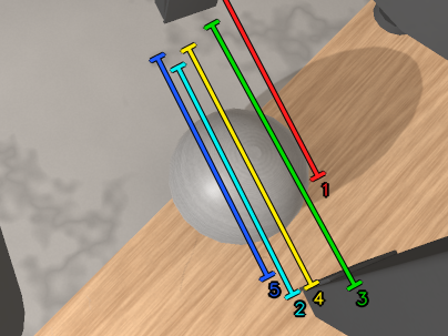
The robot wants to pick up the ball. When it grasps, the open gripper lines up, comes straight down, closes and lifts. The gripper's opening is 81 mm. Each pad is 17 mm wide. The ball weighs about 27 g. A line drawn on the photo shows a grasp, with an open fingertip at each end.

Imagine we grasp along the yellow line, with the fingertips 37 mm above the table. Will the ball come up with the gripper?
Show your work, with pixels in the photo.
Open fingertips: (188, 48) and (311, 285)
Way in: clear.
The fingers overlap it by 7 mm from their tips.
They meet a corner or a slope.
That's too steep for friction to hold.
Answer: No.
